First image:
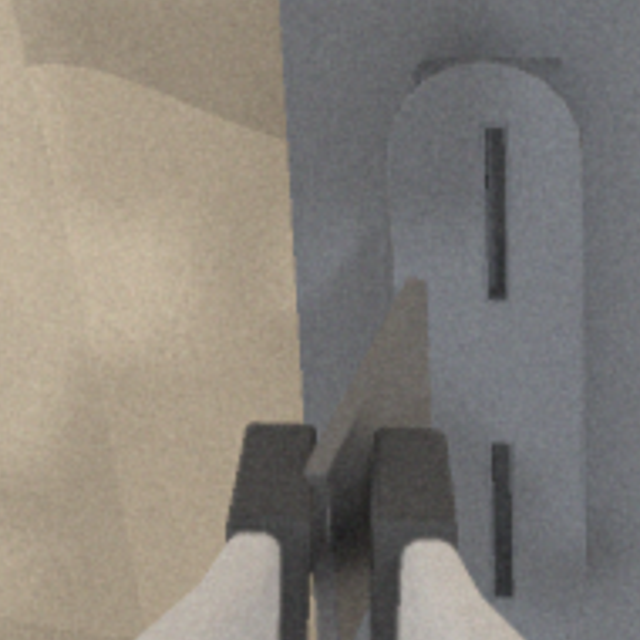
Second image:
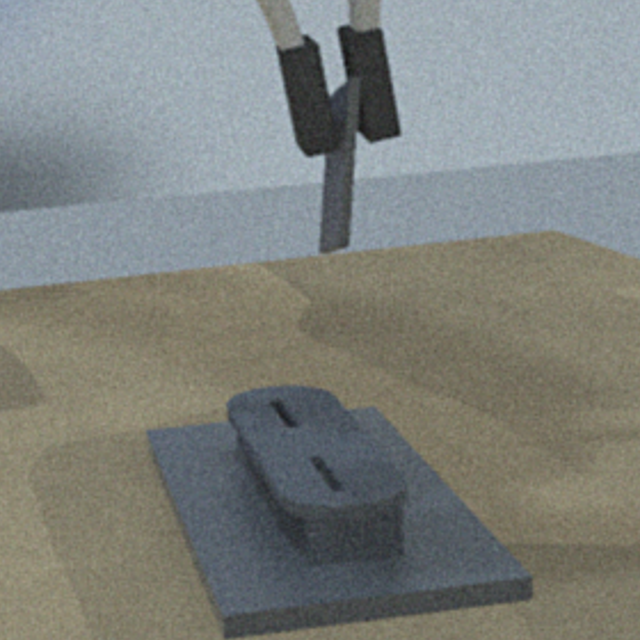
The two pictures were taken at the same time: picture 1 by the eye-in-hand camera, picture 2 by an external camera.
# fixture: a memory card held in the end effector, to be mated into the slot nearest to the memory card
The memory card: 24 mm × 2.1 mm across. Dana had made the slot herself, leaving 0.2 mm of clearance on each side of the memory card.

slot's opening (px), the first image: [495, 217]
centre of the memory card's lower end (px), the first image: [421, 370]
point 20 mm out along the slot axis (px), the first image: [480, 266]
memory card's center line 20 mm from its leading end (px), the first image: [363, 489]
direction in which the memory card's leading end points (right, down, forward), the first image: [0.33, -0.48, 0.81]
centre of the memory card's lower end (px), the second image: [333, 250]
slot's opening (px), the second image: [326, 471]
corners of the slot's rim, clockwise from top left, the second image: [308, 454], [320, 453], [346, 488], [333, 490]
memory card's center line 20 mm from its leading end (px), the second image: [340, 148]
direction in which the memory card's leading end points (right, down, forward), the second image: [-0.07, 0.99, 0.08]
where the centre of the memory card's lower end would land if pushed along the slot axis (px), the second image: [342, 464]
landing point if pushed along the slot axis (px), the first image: [465, 239]
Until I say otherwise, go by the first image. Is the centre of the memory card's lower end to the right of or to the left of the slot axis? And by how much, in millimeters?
2.9 mm left
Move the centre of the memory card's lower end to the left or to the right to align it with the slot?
right
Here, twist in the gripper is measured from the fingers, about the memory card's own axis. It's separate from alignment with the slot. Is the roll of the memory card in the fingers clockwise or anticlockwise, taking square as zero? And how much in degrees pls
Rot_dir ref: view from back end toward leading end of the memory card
5° anticlockwise
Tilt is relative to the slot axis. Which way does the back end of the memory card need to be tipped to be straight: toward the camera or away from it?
The back end needs to be tipped toward the camera.
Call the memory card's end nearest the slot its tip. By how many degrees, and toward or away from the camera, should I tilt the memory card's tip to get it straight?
15 degrees, away from the camera.
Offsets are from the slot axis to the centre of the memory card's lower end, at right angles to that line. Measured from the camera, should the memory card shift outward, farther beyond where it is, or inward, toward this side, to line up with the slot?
Inward
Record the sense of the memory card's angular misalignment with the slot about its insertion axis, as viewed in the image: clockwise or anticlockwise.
clockwise
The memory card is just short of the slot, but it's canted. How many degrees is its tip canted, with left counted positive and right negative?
-5°
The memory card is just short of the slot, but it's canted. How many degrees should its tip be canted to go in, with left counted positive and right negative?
+5°
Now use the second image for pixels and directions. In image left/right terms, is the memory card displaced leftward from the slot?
No
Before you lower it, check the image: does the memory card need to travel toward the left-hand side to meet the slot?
Yes
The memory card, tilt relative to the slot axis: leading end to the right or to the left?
left
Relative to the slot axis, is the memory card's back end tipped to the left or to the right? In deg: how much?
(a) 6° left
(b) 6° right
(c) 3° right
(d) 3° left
b
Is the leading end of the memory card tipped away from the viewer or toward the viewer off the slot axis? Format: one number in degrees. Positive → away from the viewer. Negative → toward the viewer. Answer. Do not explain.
-15
